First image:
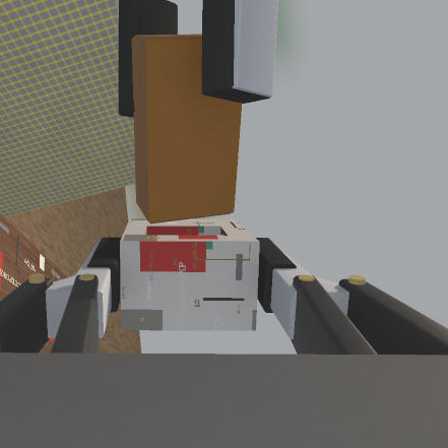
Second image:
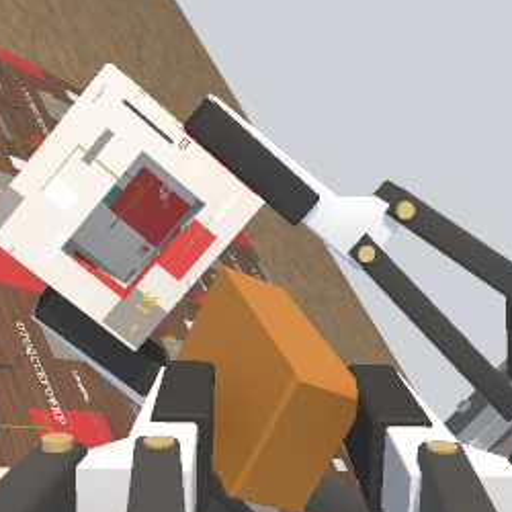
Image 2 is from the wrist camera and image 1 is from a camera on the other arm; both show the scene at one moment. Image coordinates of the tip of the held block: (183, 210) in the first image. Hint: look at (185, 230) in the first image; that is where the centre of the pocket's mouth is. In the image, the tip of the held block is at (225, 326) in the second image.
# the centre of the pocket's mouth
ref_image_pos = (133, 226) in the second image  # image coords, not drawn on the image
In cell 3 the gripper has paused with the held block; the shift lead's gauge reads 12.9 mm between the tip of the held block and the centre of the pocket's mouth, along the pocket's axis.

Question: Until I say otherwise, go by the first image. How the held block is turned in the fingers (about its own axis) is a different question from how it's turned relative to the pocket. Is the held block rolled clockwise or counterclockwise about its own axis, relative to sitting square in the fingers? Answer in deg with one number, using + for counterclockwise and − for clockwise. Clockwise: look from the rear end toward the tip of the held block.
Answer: -26
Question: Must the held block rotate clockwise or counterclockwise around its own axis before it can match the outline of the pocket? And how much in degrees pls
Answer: Clockwise, 16°
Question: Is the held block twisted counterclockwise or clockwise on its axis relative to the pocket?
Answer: Counterclockwise
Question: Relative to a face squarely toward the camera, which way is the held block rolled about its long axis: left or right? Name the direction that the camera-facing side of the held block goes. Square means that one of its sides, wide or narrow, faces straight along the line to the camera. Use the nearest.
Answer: Right
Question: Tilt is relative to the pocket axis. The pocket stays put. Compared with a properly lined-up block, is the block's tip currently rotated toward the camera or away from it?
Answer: The tip is rotated 15° away from the camera.
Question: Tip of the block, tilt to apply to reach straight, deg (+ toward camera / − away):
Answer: 15°
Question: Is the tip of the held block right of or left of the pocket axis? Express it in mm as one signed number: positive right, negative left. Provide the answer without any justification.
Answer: -1
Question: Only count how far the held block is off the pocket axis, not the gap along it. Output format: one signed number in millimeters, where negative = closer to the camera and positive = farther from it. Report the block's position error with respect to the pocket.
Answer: -31
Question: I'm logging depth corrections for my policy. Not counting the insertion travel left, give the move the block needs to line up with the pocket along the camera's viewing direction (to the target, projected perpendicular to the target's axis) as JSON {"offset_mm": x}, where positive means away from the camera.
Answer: {"offset_mm": 31}
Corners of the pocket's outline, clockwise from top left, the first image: (147, 225), (220, 226), (227, 235), (145, 235)
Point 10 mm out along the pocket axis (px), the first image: (185, 206)
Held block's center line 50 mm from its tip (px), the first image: (187, 50)
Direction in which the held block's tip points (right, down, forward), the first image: [0.01, 0.91, 0.42]
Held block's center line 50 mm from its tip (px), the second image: (293, 437)
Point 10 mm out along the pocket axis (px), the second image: (132, 234)
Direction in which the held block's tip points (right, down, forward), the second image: [-0.28, -0.44, 0.85]
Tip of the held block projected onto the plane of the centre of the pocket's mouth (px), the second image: (221, 311)
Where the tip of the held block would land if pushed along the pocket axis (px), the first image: (183, 247)
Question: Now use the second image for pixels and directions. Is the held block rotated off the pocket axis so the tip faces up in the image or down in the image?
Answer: Up
